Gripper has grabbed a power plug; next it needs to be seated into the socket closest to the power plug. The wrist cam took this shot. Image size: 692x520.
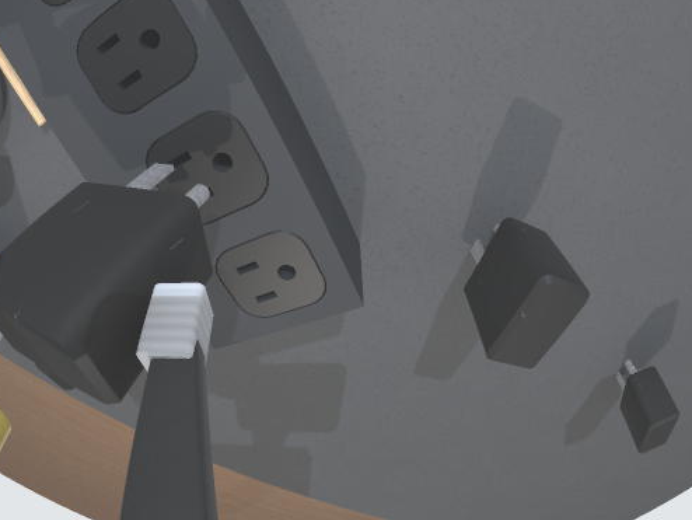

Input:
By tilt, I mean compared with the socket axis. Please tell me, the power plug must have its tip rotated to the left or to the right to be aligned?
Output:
To the left.

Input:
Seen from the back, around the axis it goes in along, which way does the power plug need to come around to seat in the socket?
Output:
Counterclockwise

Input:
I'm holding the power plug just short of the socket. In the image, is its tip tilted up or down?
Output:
Up

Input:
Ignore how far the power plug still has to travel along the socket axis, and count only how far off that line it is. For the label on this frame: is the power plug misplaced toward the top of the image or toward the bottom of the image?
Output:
Bottom

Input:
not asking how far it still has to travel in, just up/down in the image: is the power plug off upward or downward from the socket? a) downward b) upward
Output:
a

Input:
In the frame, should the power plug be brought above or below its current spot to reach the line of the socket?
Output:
Above

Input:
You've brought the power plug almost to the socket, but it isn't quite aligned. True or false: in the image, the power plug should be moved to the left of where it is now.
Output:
False

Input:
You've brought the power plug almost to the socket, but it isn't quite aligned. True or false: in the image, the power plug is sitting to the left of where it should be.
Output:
True
